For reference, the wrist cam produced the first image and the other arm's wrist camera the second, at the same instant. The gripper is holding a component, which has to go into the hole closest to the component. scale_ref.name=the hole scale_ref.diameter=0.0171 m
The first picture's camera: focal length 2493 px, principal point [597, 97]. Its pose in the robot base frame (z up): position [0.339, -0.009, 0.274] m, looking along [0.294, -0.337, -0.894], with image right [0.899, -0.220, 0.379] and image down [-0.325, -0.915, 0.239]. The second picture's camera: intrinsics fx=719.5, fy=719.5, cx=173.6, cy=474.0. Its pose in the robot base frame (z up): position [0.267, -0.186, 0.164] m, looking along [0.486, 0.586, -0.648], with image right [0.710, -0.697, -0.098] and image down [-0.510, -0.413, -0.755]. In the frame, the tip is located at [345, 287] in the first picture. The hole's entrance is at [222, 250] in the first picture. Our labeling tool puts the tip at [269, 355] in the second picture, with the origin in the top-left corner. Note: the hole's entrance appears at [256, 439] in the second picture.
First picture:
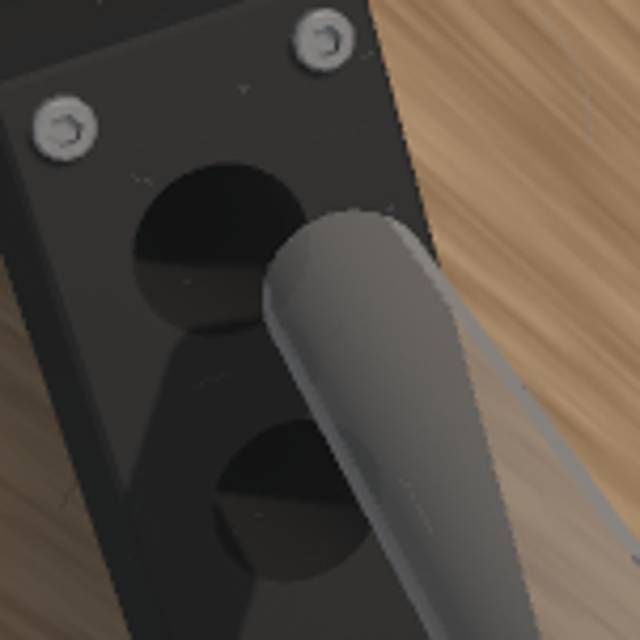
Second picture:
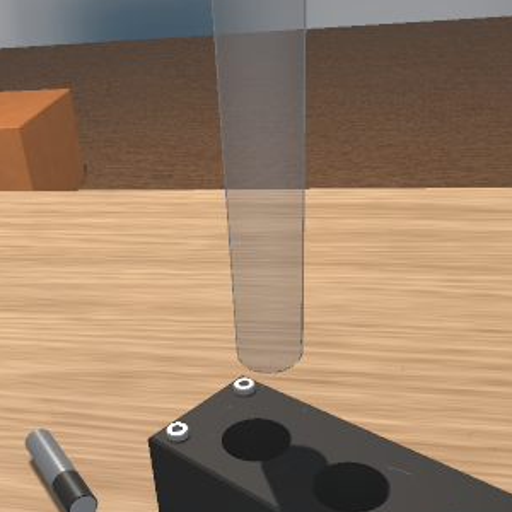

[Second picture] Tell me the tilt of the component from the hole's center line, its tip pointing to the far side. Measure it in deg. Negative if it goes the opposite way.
5

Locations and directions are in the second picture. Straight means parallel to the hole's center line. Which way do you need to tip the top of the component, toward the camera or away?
away
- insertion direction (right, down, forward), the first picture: [-0.38, -0.24, 0.89]
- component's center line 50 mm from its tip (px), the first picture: [510, 552]

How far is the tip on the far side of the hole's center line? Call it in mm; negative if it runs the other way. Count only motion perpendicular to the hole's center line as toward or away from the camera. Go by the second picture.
5.2
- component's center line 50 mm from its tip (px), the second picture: [262, 132]
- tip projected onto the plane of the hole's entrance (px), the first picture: [283, 221]
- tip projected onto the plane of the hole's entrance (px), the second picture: [270, 425]

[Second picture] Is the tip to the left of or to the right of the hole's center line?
right

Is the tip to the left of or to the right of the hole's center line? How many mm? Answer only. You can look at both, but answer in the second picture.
right, 3.7 mm
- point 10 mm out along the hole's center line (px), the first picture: [249, 282]
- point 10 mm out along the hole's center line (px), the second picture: [255, 405]
